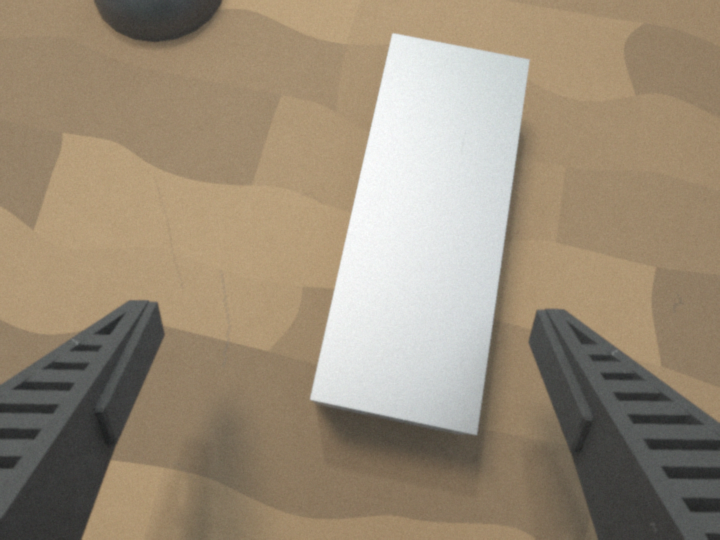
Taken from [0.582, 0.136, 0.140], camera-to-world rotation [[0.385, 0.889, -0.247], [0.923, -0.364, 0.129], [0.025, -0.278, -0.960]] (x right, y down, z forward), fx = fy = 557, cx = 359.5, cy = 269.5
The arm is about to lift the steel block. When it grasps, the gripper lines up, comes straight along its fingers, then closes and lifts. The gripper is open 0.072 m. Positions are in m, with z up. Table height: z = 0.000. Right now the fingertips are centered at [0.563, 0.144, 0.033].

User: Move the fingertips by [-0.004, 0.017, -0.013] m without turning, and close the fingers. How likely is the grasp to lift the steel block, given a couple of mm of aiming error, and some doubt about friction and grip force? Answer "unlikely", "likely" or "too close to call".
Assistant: too close to call

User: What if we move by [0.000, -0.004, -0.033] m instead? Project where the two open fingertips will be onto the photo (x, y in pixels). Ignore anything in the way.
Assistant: [189, 349] and [475, 355]

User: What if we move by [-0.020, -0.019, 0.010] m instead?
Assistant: [13, 247] and [409, 256]

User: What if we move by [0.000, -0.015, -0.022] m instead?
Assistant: [128, 361] and [443, 367]

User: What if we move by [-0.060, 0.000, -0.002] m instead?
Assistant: [84, 72] and [406, 82]

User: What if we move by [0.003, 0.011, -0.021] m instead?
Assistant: [241, 330] and [551, 336]
